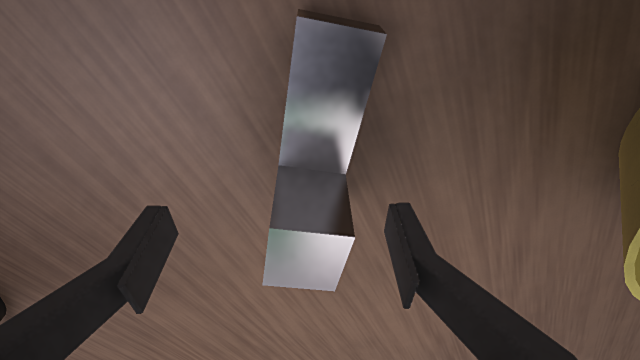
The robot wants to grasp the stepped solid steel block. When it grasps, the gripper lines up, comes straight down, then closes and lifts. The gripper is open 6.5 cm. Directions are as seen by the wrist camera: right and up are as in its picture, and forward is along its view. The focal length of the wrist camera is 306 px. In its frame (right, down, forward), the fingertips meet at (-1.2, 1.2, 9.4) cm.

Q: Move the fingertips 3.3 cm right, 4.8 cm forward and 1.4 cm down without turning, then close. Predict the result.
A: A finger hits the stepped solid steel block on the way in.
